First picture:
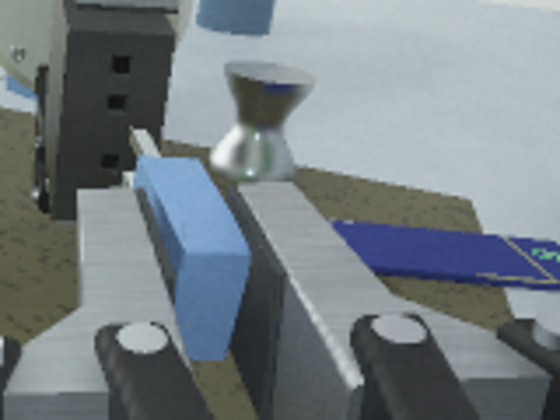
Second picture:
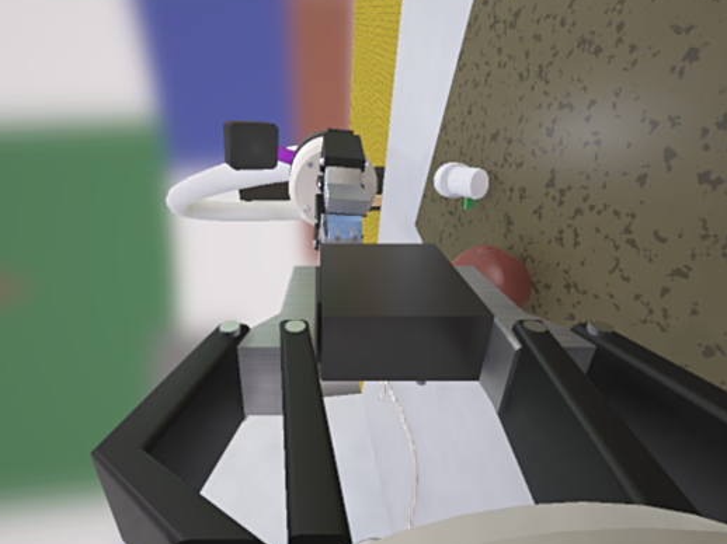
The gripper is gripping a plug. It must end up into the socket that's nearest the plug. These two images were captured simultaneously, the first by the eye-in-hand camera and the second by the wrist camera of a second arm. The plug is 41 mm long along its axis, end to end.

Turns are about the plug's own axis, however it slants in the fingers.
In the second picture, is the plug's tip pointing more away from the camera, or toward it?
toward

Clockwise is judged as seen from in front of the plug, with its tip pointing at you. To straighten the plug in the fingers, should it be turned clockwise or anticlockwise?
clockwise
